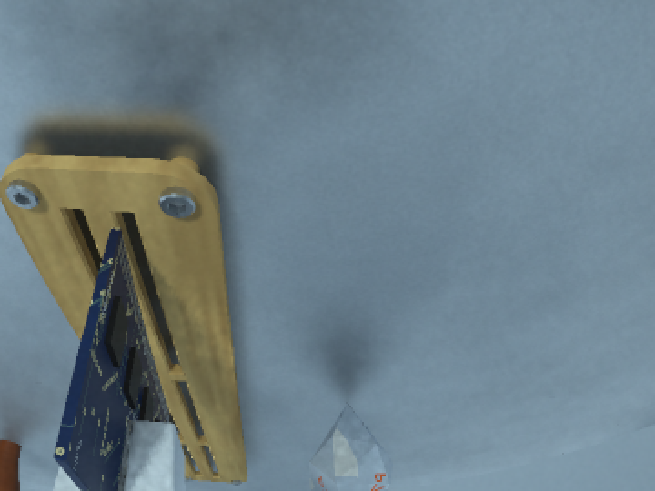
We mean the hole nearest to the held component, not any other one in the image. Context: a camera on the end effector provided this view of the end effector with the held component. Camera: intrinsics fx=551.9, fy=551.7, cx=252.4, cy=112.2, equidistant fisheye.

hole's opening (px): (155, 314)
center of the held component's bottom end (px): (145, 342)
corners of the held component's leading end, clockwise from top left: (112, 232), (122, 232), (169, 412), (162, 411)
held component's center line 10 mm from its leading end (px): (139, 386)
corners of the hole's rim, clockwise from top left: (113, 213), (133, 214), (182, 374), (170, 373)
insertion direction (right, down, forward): [0.04, -0.66, 0.75]
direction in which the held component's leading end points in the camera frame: [0.01, -0.54, 0.84]
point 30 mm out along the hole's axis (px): (134, 457)
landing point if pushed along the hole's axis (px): (150, 315)
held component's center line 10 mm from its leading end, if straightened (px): (138, 389)

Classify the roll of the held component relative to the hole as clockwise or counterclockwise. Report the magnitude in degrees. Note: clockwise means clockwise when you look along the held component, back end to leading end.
0.0°

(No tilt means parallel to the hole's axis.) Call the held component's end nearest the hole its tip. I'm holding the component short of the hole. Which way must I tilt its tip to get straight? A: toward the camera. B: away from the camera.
A

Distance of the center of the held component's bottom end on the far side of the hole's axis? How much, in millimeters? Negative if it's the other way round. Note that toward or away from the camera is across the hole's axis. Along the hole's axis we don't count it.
1

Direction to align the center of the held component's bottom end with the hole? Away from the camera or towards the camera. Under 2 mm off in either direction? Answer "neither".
neither
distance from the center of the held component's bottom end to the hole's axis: 1 mm
